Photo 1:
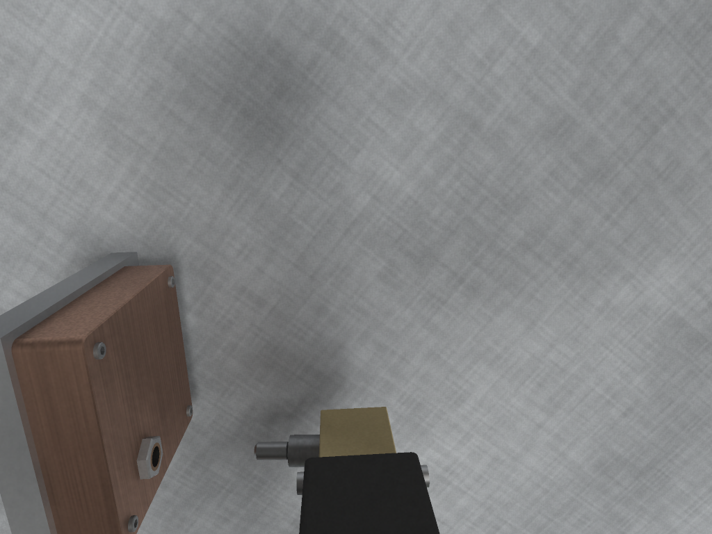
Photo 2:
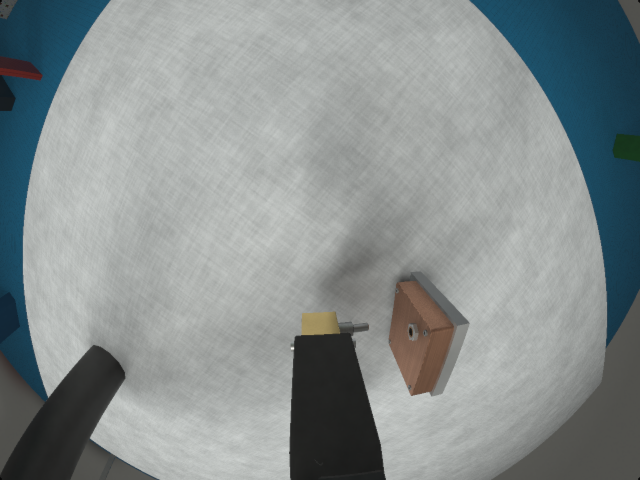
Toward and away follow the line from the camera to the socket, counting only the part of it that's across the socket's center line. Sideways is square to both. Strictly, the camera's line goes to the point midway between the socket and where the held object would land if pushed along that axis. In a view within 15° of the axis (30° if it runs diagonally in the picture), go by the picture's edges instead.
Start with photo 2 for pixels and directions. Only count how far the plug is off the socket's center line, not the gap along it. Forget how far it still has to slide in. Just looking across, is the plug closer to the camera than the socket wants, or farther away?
farther away
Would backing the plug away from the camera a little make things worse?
Yes
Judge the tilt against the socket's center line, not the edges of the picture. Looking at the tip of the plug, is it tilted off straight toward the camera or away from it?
Away
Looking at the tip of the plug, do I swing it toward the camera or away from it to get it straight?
Toward
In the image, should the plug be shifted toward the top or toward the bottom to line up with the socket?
Toward the bottom
